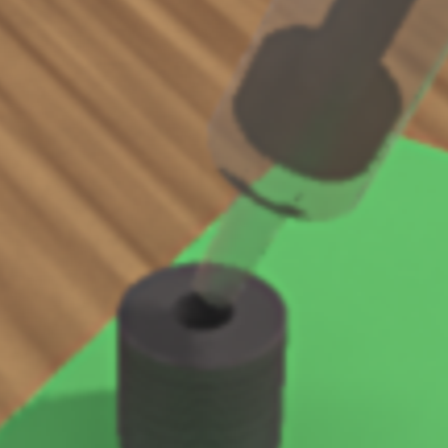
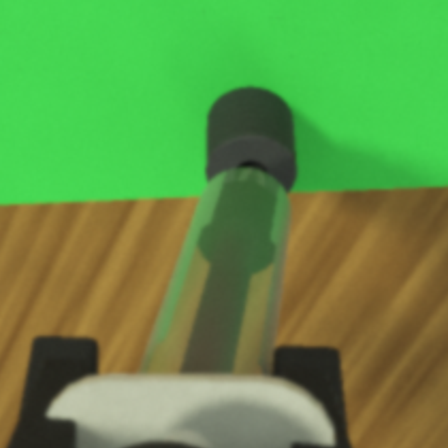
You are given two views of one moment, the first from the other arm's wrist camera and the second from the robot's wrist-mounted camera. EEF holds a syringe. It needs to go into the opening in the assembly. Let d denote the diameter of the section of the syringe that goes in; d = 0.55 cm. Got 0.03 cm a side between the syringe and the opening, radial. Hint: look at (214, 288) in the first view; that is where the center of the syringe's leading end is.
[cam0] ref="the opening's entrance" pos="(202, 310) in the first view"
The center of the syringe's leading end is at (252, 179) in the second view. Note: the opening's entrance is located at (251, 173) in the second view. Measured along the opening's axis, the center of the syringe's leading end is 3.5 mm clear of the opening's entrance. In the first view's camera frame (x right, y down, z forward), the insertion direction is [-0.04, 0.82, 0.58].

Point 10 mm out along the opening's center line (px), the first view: (204, 229)
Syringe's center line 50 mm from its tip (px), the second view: (226, 286)
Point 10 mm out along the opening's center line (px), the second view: (252, 209)
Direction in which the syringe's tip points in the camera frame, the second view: [0.12, -0.19, 0.98]
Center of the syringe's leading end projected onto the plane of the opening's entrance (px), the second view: (252, 167)
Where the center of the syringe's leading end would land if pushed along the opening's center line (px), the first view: (213, 316)
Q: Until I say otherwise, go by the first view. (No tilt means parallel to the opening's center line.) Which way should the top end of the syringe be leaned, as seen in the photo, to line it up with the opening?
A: Left
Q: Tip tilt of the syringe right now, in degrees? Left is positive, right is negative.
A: +20°
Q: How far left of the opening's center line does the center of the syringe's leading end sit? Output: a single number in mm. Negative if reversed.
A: -1
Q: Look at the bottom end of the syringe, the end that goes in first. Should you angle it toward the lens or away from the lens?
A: toward
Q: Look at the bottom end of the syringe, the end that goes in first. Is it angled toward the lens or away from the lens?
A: away
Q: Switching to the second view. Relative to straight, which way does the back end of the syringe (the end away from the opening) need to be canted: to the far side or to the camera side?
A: Far side
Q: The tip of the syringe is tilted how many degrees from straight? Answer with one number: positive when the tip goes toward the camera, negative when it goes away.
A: -21°
